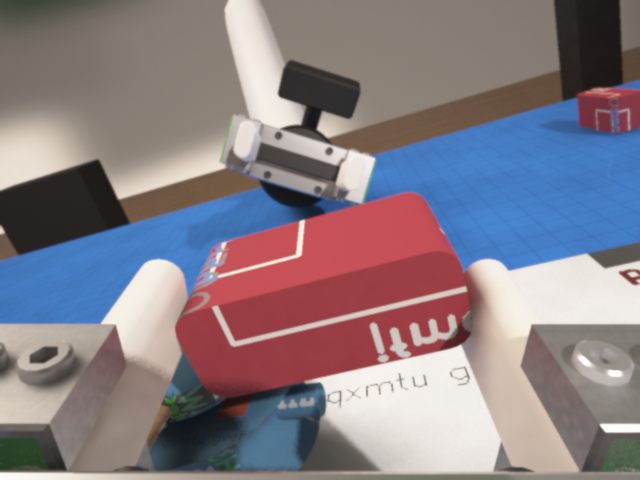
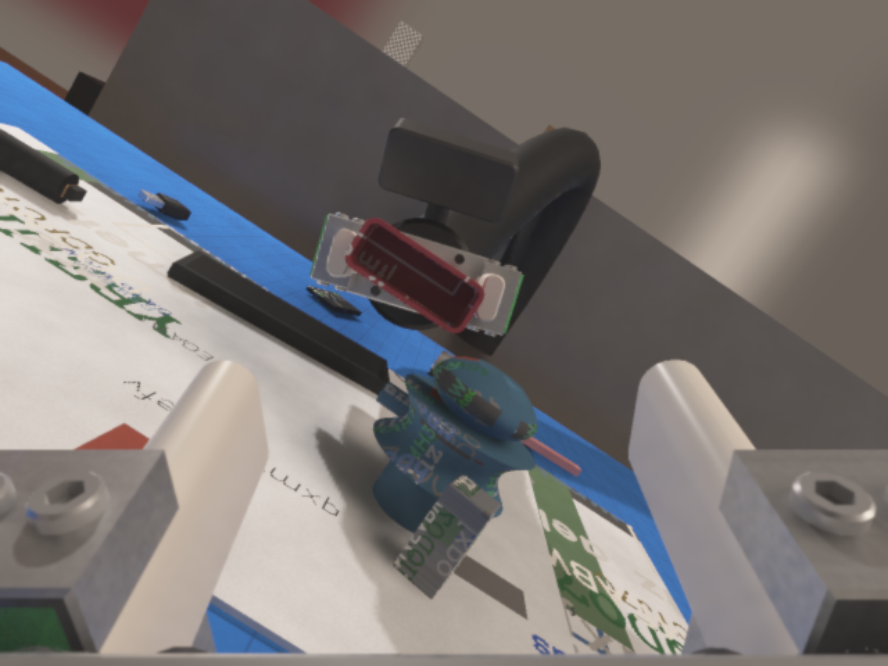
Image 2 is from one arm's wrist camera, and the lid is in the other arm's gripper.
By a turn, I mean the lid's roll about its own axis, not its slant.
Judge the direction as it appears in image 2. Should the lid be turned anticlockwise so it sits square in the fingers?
yes

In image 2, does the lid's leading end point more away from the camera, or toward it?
toward

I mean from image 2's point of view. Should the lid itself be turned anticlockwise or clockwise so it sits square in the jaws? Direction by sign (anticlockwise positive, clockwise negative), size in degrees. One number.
16
